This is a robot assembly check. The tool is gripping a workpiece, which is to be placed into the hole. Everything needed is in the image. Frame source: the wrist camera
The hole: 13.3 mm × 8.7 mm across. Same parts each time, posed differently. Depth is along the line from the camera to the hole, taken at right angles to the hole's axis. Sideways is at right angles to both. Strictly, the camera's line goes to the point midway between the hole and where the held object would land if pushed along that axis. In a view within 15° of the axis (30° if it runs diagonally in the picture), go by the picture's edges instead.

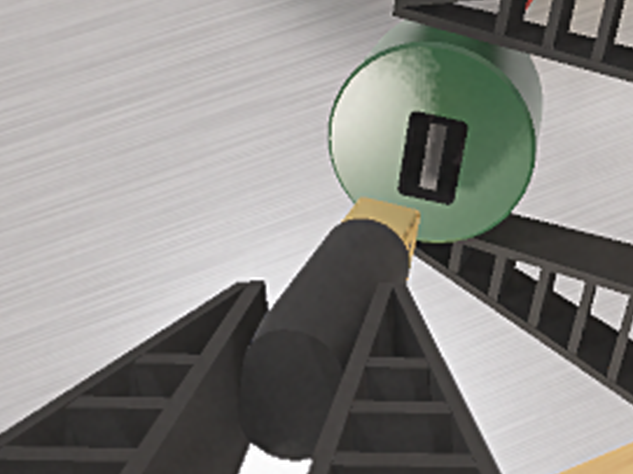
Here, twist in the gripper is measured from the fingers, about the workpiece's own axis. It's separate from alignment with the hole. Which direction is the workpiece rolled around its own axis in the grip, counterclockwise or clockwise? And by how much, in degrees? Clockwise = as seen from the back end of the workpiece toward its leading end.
clockwise, 12°

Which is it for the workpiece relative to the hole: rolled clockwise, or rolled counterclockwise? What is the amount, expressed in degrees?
0°

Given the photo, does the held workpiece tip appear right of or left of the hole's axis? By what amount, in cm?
left, 0.12 cm

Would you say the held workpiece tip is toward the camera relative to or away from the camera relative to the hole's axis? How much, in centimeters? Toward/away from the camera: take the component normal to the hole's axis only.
away, 0.50 cm
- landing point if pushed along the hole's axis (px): x=411, y=184

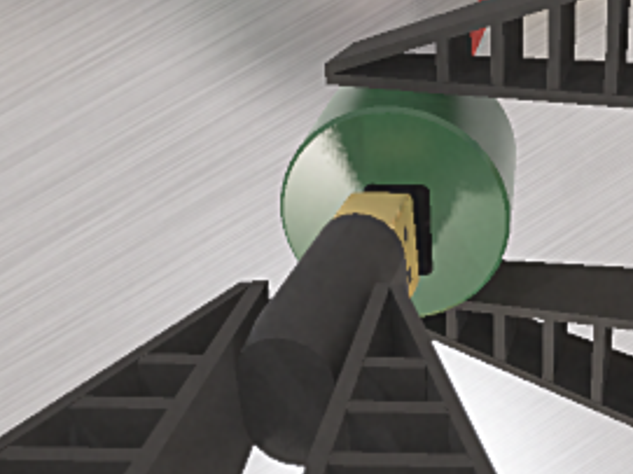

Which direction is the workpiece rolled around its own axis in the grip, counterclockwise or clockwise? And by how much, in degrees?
counterclockwise, 2°

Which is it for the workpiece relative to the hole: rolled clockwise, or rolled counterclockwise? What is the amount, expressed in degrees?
counterclockwise, 2°

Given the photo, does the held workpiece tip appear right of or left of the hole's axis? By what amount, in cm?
left, 0.14 cm

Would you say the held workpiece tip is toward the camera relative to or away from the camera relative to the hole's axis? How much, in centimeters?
toward, 0.13 cm
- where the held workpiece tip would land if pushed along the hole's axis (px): x=391, y=218

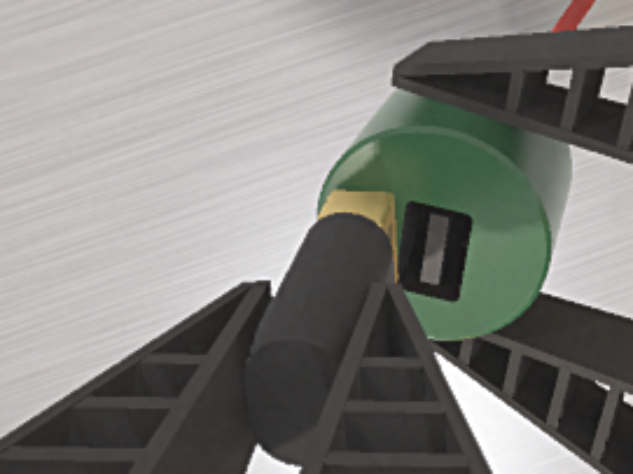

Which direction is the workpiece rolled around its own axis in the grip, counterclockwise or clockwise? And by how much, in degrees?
clockwise, 1°

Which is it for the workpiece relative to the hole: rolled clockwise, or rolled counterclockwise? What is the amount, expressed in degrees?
counterclockwise, 10°

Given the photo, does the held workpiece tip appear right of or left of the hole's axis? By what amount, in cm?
left, 0.85 cm
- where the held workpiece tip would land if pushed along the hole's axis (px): x=366, y=233

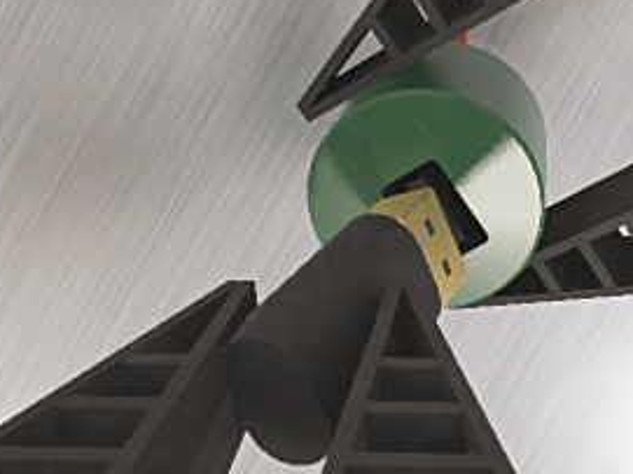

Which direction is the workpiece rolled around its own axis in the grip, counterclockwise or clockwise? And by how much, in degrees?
counterclockwise, 21°

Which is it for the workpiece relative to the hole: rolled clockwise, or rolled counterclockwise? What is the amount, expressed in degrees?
clockwise, 11°

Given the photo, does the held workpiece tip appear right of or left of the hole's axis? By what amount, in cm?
left, 0.07 cm

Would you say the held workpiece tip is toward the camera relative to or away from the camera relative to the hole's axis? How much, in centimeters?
away, 0.17 cm
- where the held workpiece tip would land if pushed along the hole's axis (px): x=427, y=225

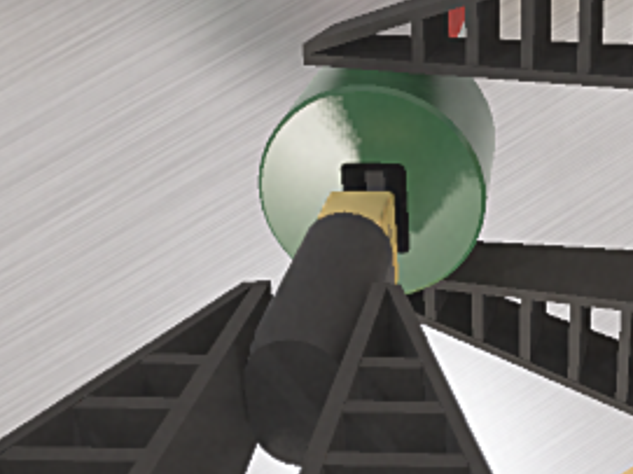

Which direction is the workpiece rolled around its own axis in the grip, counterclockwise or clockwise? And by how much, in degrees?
0°

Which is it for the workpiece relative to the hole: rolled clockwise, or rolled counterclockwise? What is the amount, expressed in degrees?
0°

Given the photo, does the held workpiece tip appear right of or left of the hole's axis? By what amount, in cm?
0.00 cm

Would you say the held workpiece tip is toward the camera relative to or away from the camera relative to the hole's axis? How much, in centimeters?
0.00 cm
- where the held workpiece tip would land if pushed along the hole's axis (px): x=375, y=209
